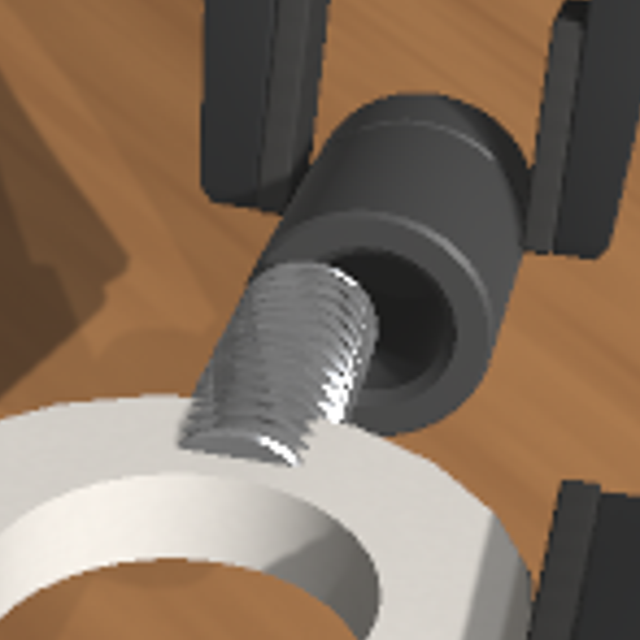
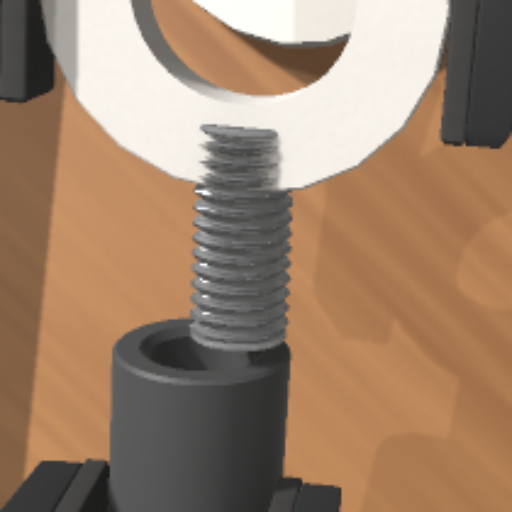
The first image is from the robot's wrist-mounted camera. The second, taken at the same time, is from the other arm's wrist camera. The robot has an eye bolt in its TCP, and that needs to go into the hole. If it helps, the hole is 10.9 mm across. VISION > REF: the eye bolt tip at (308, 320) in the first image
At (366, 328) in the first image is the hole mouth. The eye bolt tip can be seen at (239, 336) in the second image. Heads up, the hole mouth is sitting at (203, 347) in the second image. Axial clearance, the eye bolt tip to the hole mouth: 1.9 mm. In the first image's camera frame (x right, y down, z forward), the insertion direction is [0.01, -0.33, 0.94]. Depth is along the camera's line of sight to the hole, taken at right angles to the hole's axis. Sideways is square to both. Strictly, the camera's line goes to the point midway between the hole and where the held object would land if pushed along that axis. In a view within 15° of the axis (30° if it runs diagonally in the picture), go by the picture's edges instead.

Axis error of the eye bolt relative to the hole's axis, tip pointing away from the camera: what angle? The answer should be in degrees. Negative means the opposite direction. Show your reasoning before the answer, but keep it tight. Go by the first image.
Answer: If it were straight, the eye bolt would be seen about 30° from end-on
It's seen about 31° from end-on
Its tail end leans 31 - 30 = 1° away from the camera, so its tip points toward the camera
So: -1
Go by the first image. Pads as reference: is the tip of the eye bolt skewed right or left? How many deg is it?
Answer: Left, 1°
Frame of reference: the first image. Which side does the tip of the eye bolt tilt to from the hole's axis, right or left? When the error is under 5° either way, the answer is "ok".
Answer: ok
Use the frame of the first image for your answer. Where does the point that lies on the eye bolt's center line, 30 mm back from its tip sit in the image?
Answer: (200, 575)
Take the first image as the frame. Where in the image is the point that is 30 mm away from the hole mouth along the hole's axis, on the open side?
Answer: (263, 565)
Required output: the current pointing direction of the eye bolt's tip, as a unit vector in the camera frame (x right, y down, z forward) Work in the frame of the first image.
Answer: [-0.01, -0.36, 0.93]
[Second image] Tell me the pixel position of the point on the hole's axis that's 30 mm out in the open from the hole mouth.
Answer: (215, 59)
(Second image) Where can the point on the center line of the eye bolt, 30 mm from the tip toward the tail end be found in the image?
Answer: (249, 43)
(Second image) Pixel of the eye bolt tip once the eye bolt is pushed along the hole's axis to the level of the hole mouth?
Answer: (238, 354)
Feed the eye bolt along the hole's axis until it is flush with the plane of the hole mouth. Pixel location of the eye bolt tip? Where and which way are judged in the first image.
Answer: (314, 308)
